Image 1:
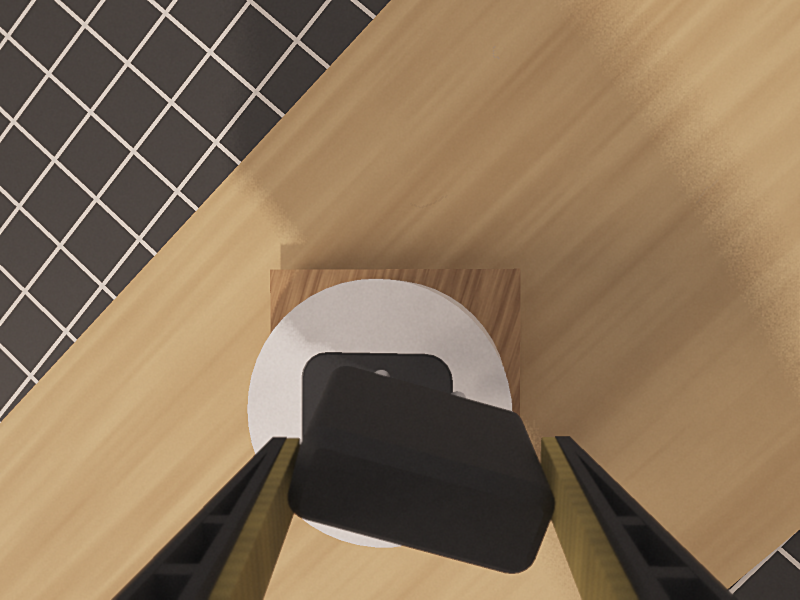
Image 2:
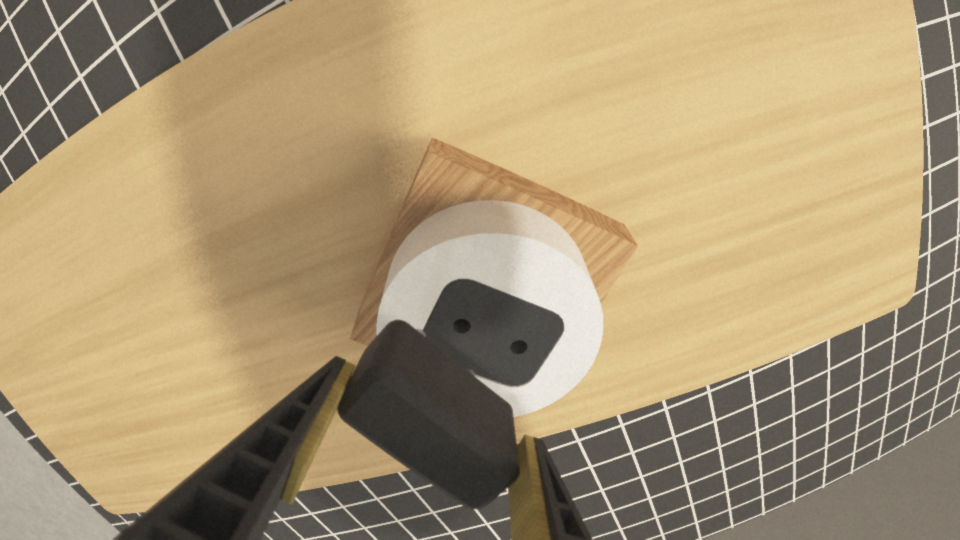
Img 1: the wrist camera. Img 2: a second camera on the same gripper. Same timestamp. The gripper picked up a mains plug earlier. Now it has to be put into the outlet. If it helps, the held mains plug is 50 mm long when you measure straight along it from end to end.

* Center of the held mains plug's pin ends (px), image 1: (419, 388)
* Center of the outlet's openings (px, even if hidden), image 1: (375, 414)
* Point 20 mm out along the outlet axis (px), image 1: (358, 434)
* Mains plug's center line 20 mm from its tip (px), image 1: (419, 425)
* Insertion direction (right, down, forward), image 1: [0.15, -0.02, 0.99]
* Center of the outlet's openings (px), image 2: (490, 337)
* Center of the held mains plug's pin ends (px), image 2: (443, 355)
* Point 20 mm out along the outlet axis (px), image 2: (493, 379)
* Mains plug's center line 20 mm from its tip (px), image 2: (438, 385)
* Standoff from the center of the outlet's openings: 5.8 mm
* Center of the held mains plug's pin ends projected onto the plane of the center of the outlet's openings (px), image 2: (443, 343)
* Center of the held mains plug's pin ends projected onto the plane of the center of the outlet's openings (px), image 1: (422, 384)
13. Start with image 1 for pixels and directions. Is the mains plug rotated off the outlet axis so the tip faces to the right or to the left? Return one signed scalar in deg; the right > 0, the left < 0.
-6
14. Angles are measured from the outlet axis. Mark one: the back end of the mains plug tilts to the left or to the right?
right
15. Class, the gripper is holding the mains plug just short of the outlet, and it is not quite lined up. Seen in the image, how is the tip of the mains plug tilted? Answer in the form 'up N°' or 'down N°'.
up 12°
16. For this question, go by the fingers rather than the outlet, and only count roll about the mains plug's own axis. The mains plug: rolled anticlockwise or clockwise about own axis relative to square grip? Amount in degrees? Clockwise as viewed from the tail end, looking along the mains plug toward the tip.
17 degrees clockwise
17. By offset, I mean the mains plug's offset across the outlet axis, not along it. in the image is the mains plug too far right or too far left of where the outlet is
too far right
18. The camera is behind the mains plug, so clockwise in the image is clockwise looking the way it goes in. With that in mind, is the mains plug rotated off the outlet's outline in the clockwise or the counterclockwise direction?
It's rotated off in the clockwise direction.
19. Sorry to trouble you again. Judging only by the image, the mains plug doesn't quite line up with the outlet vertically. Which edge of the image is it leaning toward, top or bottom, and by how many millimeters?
Top, 8.0 mm
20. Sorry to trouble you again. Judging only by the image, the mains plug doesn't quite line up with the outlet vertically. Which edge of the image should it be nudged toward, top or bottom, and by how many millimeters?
Bottom, 8.0 mm
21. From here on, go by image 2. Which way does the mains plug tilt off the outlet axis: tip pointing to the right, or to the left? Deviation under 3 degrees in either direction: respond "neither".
neither
